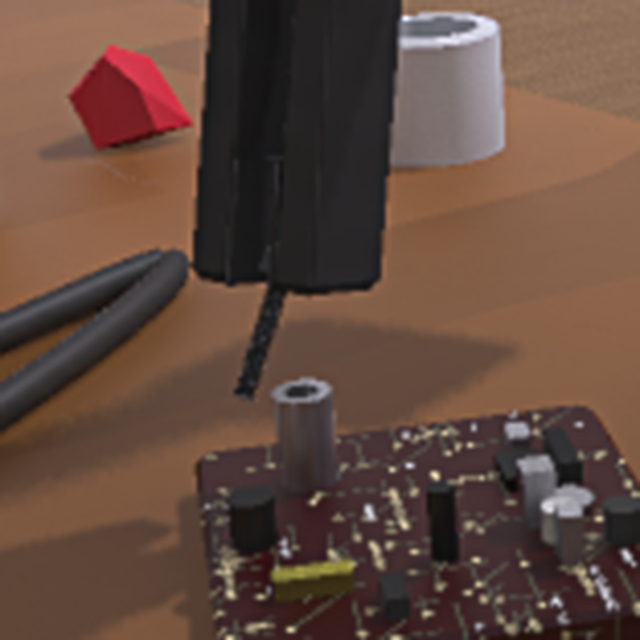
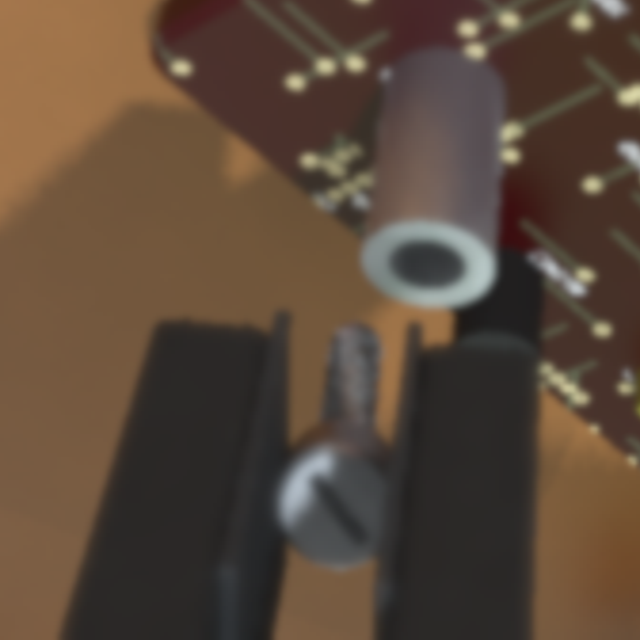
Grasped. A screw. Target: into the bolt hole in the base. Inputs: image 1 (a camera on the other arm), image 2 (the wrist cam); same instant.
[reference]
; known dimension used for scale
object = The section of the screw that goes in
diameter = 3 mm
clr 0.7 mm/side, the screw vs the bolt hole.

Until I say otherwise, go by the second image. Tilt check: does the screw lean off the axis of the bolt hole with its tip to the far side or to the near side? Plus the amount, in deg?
far side, 34.5°
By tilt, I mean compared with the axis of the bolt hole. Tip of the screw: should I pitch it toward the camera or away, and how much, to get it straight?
Toward, 34.5°
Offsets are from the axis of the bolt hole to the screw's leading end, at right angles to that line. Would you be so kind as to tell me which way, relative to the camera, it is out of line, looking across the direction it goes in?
Away from the camera
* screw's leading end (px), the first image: (243, 399)
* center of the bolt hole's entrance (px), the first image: (301, 391)
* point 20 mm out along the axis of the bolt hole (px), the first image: (285, 235)
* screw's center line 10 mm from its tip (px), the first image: (267, 320)
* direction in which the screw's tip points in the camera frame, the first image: [-0.28, 0.95, -0.10]
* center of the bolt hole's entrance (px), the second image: (427, 265)
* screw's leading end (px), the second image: (356, 347)
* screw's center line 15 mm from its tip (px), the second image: (342, 473)
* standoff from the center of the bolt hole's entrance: 1 mm
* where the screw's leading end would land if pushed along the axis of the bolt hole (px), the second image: (358, 333)
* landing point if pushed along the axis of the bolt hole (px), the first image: (244, 406)
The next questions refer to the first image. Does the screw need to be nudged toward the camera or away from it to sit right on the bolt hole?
Away from it
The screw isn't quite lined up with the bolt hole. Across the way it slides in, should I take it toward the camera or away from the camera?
away
